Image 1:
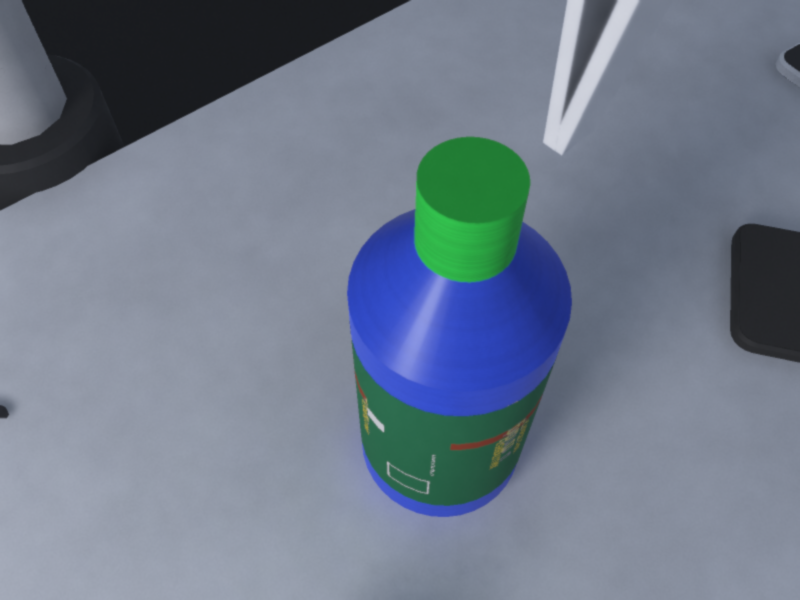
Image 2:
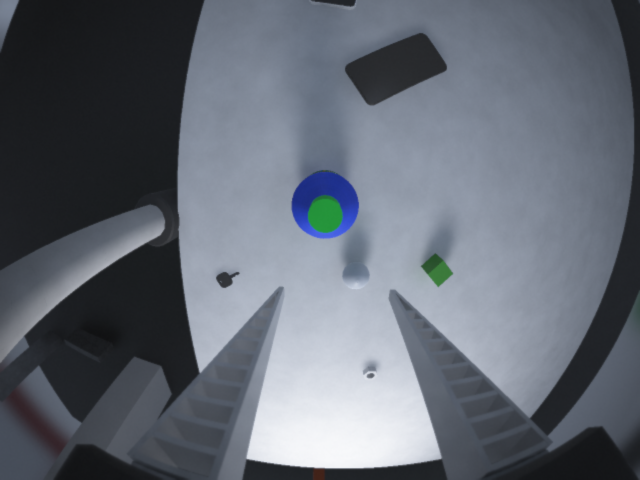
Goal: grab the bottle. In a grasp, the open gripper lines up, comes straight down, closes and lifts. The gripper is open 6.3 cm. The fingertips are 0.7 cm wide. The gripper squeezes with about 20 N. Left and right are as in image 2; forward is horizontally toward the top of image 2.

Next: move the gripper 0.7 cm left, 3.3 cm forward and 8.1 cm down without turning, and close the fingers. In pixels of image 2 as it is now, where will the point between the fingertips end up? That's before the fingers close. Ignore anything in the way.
(325, 212)

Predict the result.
It's held firmly, and lifts cleanly.

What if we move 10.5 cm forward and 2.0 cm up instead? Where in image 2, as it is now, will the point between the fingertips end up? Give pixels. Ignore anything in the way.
(342, 95)

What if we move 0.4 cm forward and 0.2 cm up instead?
(337, 290)

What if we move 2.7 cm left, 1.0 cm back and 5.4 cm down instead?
(299, 271)

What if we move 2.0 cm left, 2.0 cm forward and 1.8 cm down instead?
(305, 251)
